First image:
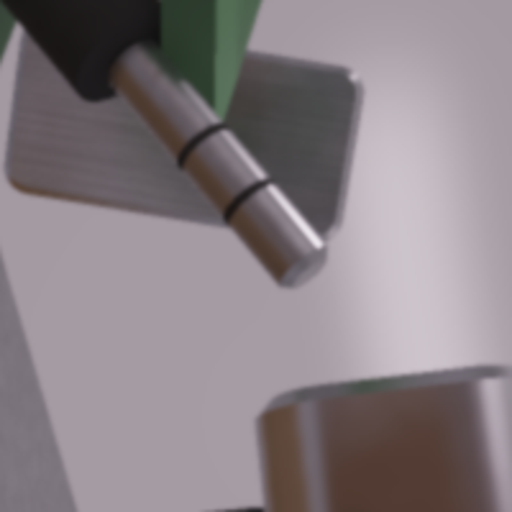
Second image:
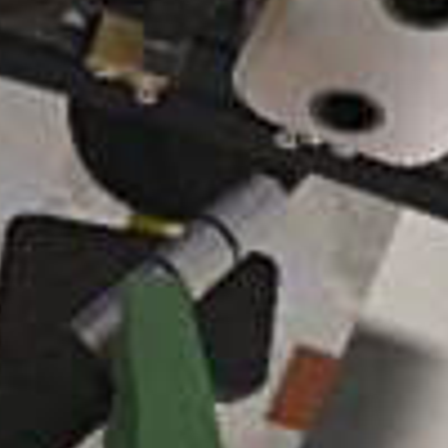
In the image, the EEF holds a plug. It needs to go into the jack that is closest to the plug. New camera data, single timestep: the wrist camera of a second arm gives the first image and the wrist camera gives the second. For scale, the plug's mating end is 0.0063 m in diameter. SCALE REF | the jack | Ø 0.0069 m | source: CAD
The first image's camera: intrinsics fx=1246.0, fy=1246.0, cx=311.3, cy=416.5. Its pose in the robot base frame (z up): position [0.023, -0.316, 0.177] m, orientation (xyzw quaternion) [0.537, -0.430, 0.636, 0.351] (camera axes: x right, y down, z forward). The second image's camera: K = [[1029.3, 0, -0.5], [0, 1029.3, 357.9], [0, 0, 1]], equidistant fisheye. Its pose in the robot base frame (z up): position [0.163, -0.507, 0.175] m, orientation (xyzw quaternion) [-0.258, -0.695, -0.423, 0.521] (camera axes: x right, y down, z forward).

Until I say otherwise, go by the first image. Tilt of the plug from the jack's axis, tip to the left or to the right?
right
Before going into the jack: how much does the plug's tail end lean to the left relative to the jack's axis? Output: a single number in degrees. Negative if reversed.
+32
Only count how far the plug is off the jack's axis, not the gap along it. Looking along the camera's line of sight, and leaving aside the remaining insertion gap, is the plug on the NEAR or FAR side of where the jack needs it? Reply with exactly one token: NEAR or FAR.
NEAR
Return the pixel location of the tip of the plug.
(309, 274)
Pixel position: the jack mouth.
(389, 390)
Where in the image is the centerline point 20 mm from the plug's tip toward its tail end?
(186, 127)
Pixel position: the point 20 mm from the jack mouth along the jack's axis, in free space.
(365, 200)
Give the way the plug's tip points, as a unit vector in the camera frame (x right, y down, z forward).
[0.63, 0.76, -0.15]
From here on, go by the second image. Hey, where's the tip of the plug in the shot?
(272, 192)
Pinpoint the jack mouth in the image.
(346, 111)
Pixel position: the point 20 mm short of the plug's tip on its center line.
(146, 301)
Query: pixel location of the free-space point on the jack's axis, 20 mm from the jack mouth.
(324, 262)
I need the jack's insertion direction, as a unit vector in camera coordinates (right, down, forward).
[0.27, -0.90, 0.33]
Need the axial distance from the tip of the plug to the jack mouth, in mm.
12.2
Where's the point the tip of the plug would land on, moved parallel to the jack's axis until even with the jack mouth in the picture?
(287, 105)
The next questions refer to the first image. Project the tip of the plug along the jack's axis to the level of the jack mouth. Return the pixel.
(323, 392)
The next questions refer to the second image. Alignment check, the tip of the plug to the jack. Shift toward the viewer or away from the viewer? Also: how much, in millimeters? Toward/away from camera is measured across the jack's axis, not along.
0.7 mm toward
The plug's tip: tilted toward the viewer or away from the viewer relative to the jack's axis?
away
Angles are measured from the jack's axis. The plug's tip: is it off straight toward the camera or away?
Away, by 8°.
